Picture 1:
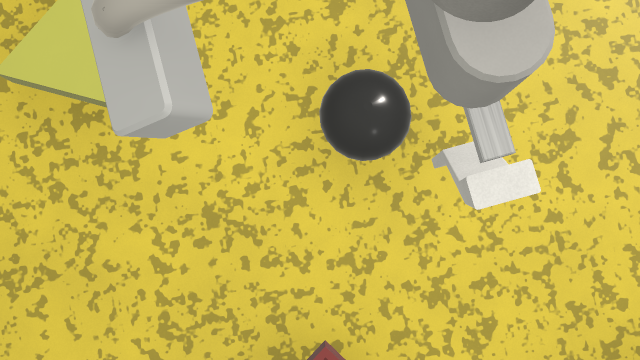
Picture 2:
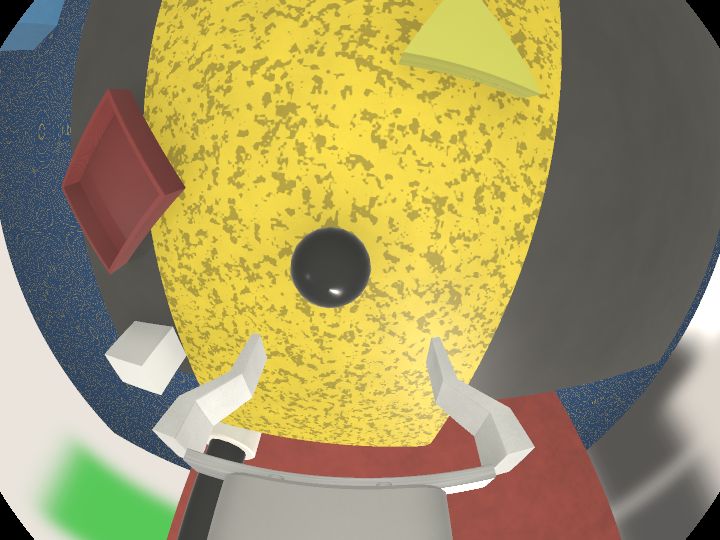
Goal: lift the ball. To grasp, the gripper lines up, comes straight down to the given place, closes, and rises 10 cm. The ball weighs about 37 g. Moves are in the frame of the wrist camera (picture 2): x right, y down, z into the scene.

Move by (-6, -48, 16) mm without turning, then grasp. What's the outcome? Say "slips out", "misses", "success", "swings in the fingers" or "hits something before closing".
success
